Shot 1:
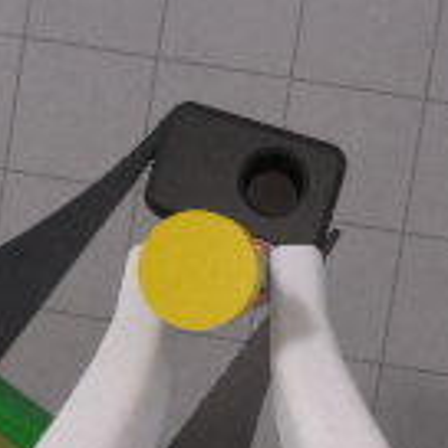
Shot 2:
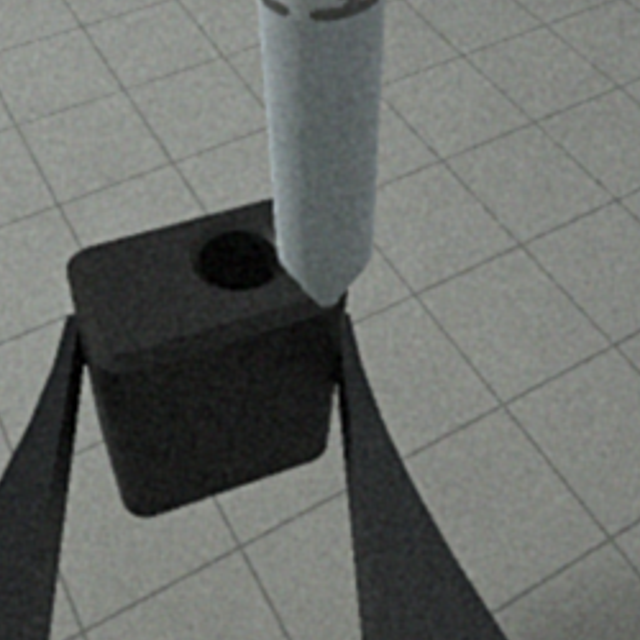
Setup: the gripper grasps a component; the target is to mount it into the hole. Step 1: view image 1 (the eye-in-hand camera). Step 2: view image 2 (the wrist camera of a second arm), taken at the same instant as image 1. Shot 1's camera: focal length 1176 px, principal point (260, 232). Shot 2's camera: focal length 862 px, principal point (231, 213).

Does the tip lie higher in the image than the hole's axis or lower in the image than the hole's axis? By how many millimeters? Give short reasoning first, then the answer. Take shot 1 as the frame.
Tip at (272, 275), hole at (273, 182)
Gap along the axis ≈ 8.8 mm
Pushed straight in, it lands at (271, 275)
Its miss has a component of 93.4 px down in the image
Scale that way ≈ 4.68 px/mm
Offset = 93.4 / 4.68 = 20.0 mm
Answer: Lower, 20.0 mm

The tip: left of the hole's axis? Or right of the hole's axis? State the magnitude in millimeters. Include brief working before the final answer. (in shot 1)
Tip at (272, 275), hole at (273, 182)
Gap along the axis ≈ 8.8 mm
Pushed straight in, it lands at (271, 275)
Its miss has a component of 1.8 px left
Scale that way ≈ 4.72 px/mm
Offset = 1.8 / 4.72 = 0.4 mm
Answer: Left, 0.4 mm

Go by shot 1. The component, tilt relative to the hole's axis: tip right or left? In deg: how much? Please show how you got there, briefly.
Tip at (272, 275)
50 mm back along its center line: (244, 273)
If it were straight, that would be at (275, 273)
The difference has a component of 31.5 px left
At about 6.18 px/mm, that's 31.5 / 6.18 = 5.1 mm
Its back end leans asin(5.1 / 50) = 6° that way, so its tip points right
Answer: Right, 6°
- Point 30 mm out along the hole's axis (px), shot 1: (275, 168)
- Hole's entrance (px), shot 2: (238, 254)
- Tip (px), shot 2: (325, 297)
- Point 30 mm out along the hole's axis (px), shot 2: (237, 99)
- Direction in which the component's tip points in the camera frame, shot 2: [0.09, 0.66, 0.74]
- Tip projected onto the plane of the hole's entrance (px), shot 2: (321, 336)
